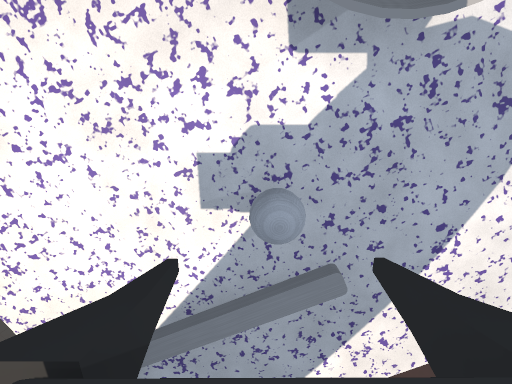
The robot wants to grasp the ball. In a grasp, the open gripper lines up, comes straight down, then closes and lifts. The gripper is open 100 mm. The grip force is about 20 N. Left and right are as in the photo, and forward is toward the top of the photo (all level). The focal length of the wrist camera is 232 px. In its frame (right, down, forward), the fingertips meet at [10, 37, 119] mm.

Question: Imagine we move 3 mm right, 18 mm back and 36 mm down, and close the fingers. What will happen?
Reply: The fingers miss it, and close on air.

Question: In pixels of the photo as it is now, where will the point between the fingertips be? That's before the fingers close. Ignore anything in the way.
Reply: [274, 257]
